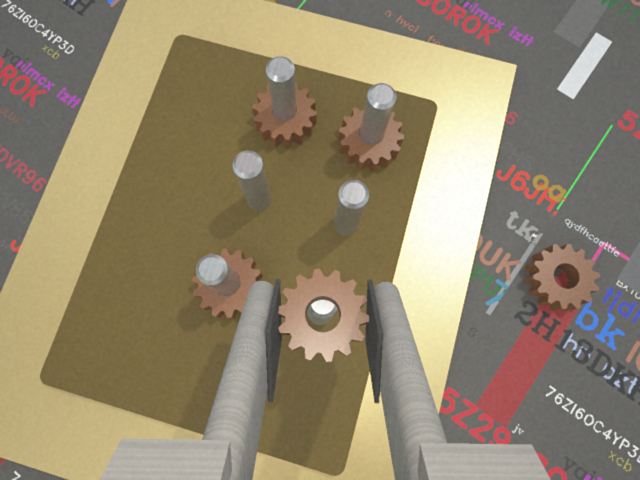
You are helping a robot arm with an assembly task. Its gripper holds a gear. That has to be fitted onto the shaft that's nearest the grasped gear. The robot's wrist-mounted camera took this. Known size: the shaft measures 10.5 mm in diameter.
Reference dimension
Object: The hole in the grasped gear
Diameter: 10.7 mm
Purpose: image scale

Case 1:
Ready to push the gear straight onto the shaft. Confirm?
Not yet. Move the gear 0.005 m toward the top of the picture. Then guide it straight on.
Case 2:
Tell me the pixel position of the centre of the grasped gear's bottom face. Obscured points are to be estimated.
(322, 317)
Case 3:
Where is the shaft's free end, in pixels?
(322, 301)
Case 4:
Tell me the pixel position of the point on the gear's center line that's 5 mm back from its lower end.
(322, 315)
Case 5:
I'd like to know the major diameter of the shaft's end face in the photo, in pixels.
24
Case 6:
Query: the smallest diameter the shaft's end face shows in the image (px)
23
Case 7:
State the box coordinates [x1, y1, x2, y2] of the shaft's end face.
[311, 290, 334, 313]
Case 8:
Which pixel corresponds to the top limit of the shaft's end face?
(322, 290)
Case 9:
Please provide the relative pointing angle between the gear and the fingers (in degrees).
34
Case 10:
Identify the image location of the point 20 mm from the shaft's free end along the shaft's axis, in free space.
(324, 294)
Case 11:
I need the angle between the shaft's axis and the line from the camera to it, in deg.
6
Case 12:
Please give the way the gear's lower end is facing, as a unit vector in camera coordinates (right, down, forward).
[0.02, 0.24, 0.97]
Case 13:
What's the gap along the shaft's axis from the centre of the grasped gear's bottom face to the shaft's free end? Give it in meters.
Hard to tell from nearly end-on: roughly 0.000 to 0.015 m. A look from the side would help.
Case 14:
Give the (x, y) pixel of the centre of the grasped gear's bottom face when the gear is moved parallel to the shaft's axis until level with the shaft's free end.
(322, 317)
